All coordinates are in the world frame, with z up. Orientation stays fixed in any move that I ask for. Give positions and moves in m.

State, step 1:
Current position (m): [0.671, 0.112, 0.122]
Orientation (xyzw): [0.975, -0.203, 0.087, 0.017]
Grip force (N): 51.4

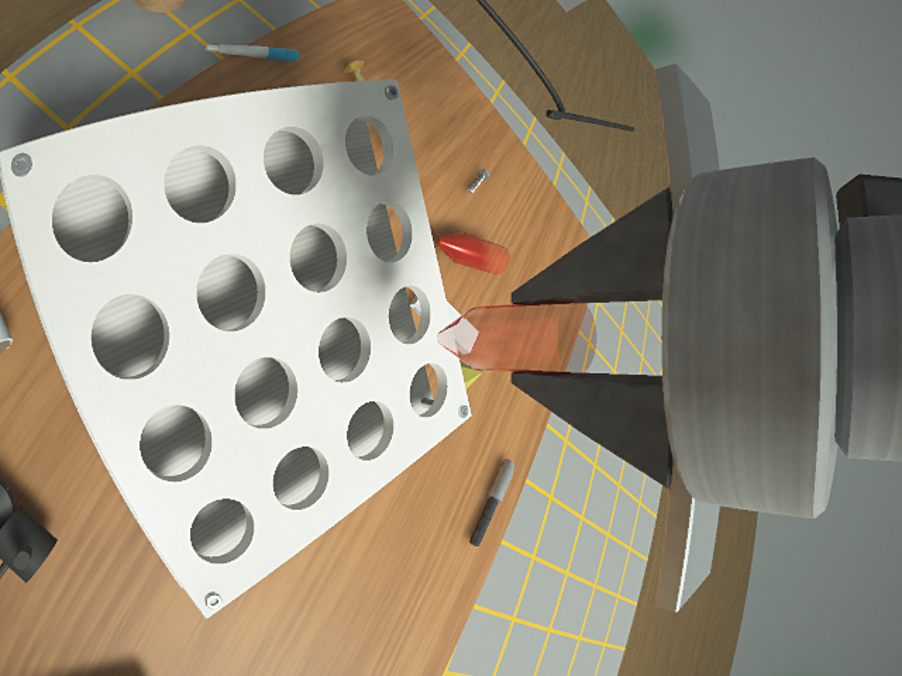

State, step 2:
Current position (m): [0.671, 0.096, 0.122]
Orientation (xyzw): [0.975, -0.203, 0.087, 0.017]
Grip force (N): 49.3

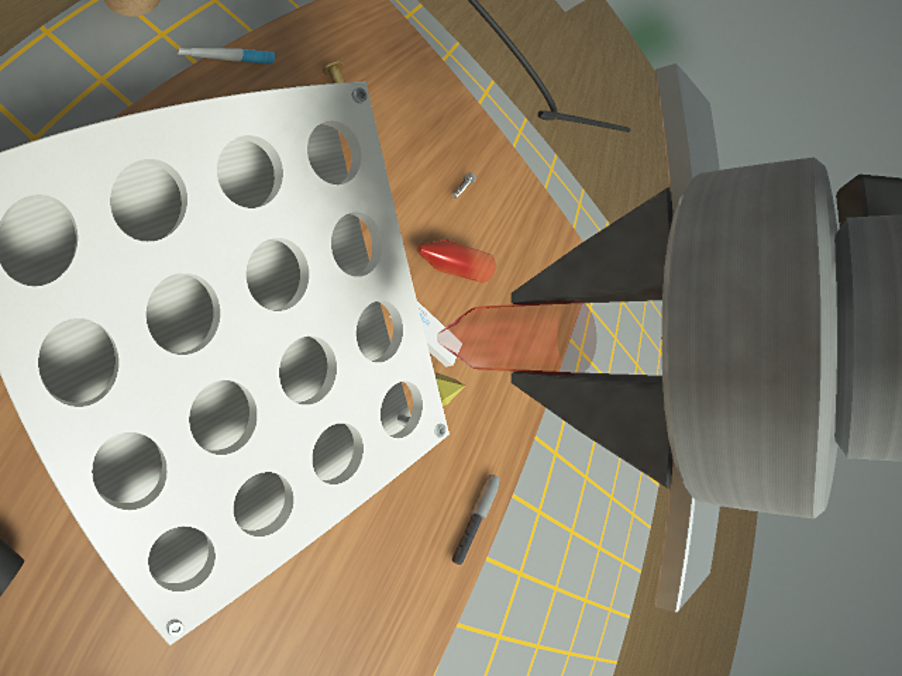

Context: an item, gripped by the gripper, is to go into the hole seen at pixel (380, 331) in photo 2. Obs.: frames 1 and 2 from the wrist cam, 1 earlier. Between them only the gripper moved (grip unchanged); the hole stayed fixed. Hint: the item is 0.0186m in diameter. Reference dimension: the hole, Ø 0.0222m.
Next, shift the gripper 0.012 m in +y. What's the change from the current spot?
[0.000, 0.012, 0.000]
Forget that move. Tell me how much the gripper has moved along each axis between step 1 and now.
[0.000, -0.016, 0.000]
